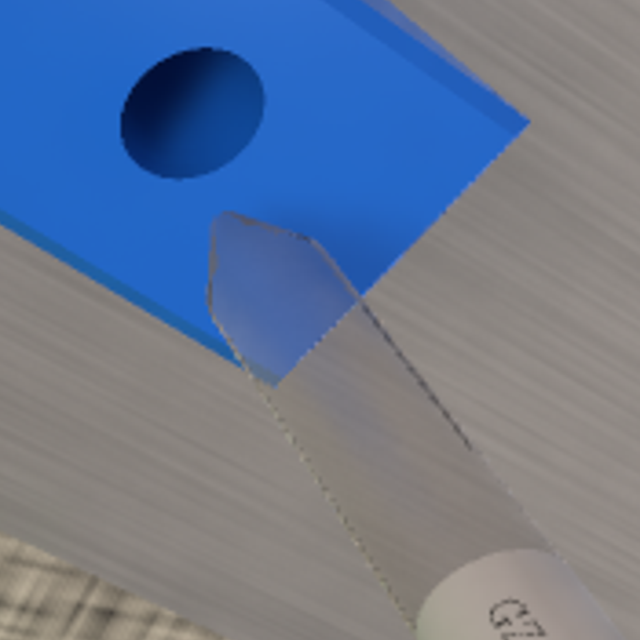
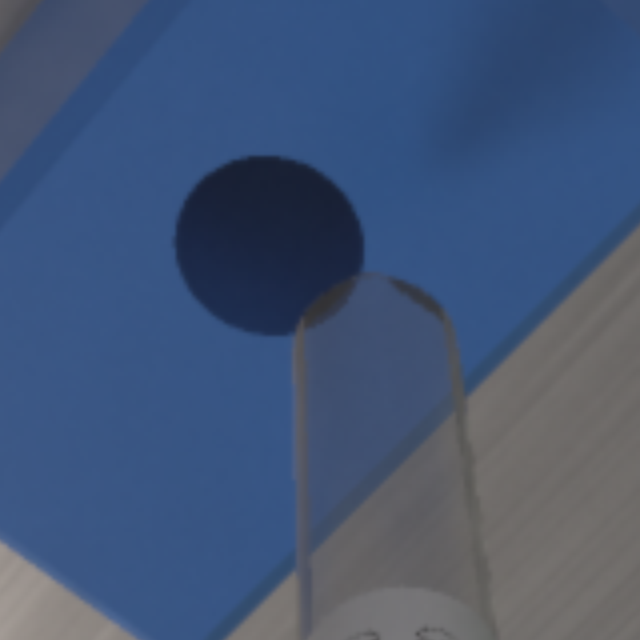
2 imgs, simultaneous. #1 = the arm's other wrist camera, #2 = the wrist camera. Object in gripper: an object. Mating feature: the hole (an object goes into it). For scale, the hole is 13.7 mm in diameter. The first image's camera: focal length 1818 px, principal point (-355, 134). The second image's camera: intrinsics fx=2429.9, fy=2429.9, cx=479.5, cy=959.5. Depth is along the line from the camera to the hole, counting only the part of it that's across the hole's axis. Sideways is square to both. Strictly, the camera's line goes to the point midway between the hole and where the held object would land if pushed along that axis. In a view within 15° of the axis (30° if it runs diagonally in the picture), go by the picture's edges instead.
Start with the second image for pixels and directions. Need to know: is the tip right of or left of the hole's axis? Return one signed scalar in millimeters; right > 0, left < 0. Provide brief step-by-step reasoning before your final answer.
Tip at (370, 289), hole at (269, 248)
Gap along the axis ≈ 7.6 mm
Pushed straight in, it lands at (373, 244)
Its miss has a component of 102.7 px right
Scale that way ≈ 13.93 px/mm
Offset = 102.7 / 13.93 = 7.4 mm
=> +7.4
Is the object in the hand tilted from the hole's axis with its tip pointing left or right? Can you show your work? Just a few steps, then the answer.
Tip at (370, 289)
30 mm back along its center line: (387, 506)
If it were straight, that would be at (360, 506)
The difference has a component of 27.1 px right
At about 16.6 px/mm, that's 27.1 / 16.6 = 1.6 mm
Its rear end leans asin(1.6 / 30) = 3° that way, so its tip points left
=> Left
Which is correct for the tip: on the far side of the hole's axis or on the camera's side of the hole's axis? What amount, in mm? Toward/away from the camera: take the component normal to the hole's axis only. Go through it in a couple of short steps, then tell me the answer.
The second image: tip at (370, 289), hole at (269, 248)
The first image: tip at (225, 223), hole at (192, 114)
Let g be the gap along the axis, d the offset away from the second image's camera, and s the offset to the right in the second image
s ≈ 7.4 mm
In the second image it looks 1.7 mm out along the axis: 0.41 g + 0.91 d - 0.04 s = 1.7
In the first image it looks 9.6 mm out along the axis: 0.57 g - 0.53 d + 0.63 s = 9.6
Solving: g = 7.5 mm, d = -1.2 mm
=> 1.2 mm to the camera's side
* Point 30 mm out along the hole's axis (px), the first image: (333, 286)
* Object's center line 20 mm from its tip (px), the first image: (319, 357)
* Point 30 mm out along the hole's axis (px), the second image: (244, 450)
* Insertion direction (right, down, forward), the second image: [-0.01, -0.65, 0.76]
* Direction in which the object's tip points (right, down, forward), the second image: [-0.07, -0.65, 0.76]
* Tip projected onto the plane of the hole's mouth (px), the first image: (194, 183)
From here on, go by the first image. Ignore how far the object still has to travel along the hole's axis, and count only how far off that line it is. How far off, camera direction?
6.5 mm too far from the camera.
